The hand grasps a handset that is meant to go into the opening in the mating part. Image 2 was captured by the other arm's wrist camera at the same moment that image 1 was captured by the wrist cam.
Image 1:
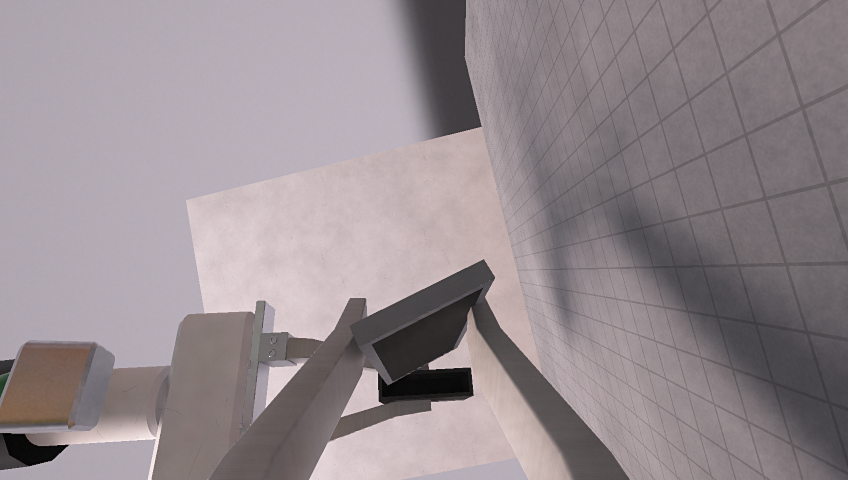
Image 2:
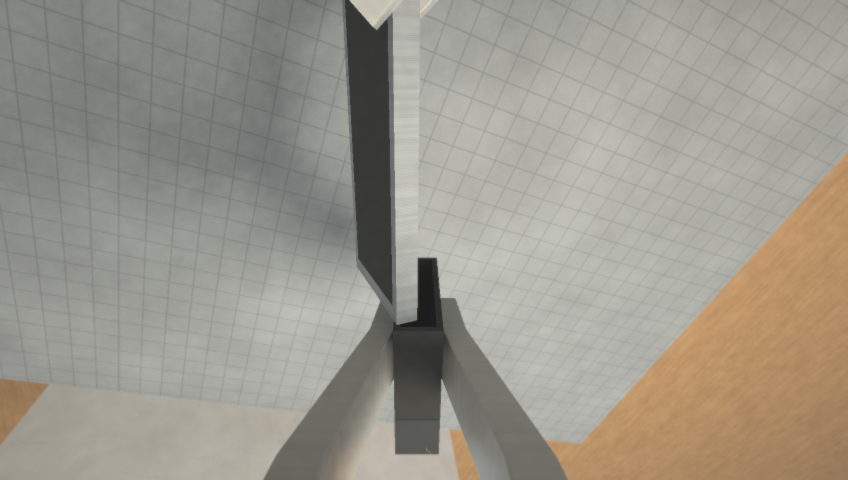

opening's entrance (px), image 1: [425, 383]
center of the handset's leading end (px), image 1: [420, 360]
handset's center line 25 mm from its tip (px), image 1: [420, 354]
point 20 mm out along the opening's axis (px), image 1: [426, 380]
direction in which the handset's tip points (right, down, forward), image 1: [-0.02, 0.42, 0.91]
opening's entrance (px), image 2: [418, 287]
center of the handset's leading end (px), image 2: [383, 289]
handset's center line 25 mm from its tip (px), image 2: [381, 226]
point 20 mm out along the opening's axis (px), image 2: [419, 238]
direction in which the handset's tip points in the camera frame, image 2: [-0.01, 0.93, 0.37]
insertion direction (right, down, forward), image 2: [-0.01, 0.93, 0.37]
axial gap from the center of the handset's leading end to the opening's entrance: 0.3 mm
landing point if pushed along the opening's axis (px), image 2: [383, 290]
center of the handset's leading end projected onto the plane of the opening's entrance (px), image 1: [420, 360]
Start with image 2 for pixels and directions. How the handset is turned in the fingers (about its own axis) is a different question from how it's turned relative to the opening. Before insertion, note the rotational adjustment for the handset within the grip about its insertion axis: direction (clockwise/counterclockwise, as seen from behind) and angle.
Clockwise, 27°
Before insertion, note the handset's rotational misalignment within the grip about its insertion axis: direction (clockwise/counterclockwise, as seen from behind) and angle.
Counterclockwise, 27°
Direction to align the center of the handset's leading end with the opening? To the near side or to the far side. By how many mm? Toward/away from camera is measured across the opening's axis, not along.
far side, 1.6 mm
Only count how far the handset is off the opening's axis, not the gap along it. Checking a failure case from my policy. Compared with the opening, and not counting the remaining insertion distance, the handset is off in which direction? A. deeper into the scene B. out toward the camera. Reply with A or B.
B
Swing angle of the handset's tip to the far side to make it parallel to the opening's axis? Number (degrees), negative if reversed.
0
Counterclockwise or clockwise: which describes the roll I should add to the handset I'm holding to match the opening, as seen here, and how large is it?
Clockwise, 24°.
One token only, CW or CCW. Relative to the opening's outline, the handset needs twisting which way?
CW
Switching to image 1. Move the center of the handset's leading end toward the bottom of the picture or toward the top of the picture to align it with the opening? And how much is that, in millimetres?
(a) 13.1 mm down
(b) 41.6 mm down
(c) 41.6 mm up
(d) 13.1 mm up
a
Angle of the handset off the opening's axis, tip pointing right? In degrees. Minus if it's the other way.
0
